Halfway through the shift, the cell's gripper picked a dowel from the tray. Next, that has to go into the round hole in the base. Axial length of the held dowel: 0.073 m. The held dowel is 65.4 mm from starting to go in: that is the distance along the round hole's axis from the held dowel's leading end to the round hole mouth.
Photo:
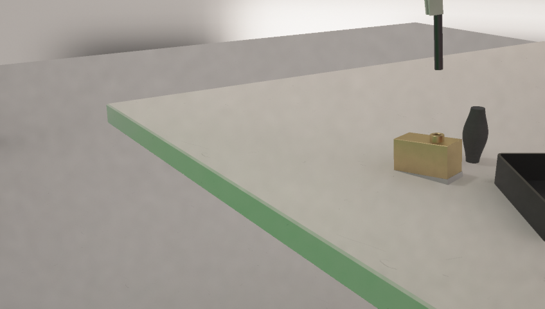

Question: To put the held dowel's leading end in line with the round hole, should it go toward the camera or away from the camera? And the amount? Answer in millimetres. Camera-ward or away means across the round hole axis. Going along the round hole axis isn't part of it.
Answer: Can't tell exactly from this view: somewhere between 8.0 mm toward and 9.0 mm away. A closer look or another angle would help.

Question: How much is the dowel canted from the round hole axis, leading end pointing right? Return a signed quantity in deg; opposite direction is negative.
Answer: 1.0
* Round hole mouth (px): (437, 134)
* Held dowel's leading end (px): (438, 69)
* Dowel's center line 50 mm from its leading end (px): (438, 17)
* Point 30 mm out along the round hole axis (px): (437, 105)
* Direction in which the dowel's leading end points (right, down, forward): [0.07, 0.98, 0.21]
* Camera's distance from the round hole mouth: 67.4 cm
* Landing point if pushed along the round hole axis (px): (438, 135)
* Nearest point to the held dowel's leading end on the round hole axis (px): (437, 69)
